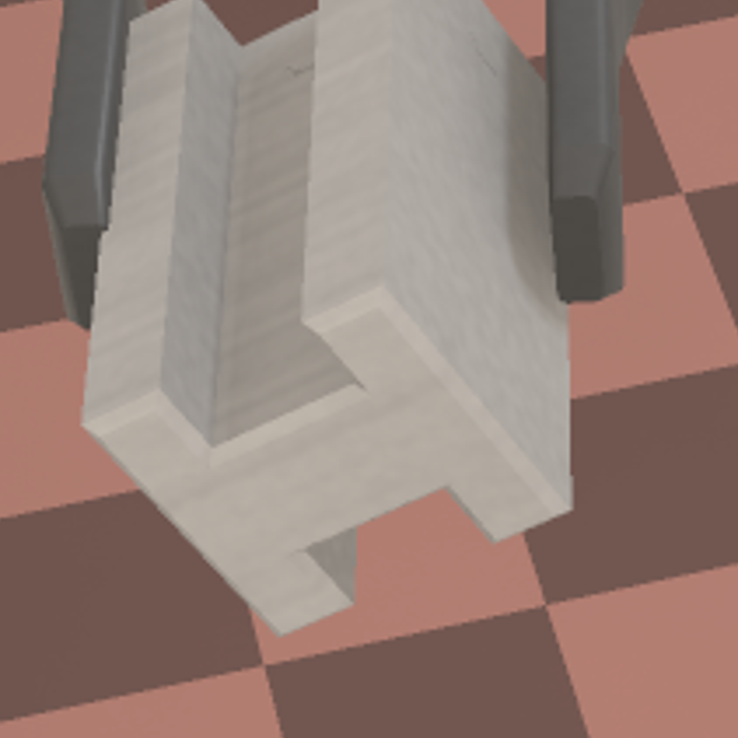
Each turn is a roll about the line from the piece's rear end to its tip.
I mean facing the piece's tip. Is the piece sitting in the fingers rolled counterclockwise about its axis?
Yes

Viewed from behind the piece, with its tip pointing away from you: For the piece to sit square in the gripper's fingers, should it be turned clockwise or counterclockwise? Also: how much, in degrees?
27° counterclockwise

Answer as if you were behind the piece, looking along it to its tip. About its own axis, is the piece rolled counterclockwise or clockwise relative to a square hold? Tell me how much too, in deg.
27° clockwise

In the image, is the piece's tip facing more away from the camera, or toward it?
Toward

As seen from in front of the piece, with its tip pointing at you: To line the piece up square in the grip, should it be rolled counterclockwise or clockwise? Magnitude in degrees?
27° clockwise
